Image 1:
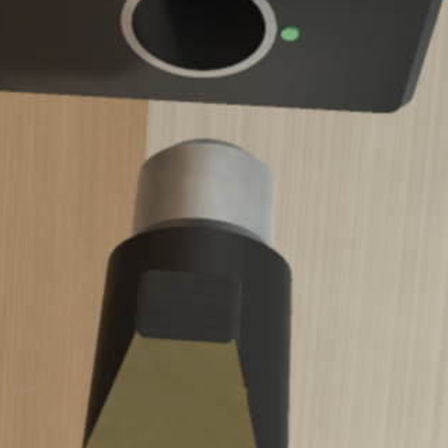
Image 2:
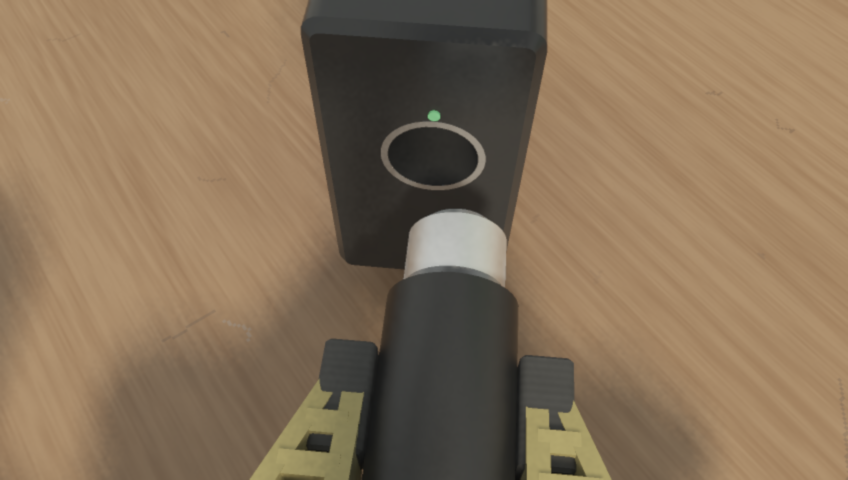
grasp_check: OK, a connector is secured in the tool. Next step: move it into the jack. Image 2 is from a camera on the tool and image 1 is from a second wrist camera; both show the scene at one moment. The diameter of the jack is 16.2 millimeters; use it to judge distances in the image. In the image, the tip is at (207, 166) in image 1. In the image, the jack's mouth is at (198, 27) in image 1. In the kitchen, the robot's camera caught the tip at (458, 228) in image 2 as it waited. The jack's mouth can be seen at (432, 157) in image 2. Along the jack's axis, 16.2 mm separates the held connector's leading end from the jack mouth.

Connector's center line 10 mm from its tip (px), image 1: (201, 241)
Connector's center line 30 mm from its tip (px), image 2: (444, 408)
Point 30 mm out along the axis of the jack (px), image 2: (416, 308)
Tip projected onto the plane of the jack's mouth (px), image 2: (464, 151)
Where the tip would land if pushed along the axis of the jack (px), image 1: (216, 58)
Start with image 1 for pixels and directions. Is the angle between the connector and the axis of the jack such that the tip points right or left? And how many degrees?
0°
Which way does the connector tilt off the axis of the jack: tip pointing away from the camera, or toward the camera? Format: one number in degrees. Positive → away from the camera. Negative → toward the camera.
0
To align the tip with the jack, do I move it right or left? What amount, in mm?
Left, 2.6 mm
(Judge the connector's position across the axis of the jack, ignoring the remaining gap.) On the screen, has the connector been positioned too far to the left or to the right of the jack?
It has been positioned too far to the right.
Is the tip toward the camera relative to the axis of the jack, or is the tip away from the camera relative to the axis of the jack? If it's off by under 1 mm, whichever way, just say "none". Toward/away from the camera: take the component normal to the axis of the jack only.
Away
